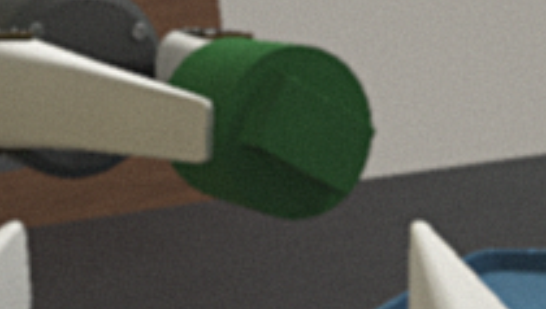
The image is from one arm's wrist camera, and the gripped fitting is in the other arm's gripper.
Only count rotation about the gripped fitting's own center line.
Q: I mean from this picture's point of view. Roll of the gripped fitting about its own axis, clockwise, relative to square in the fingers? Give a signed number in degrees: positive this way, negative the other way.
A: 26
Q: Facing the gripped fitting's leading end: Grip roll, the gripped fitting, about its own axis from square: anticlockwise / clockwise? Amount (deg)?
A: 26° clockwise
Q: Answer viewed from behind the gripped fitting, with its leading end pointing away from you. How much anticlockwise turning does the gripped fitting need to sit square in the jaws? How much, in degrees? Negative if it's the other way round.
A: -26
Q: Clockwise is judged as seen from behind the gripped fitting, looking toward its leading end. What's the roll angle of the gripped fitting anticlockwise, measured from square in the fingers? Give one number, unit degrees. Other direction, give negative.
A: 26
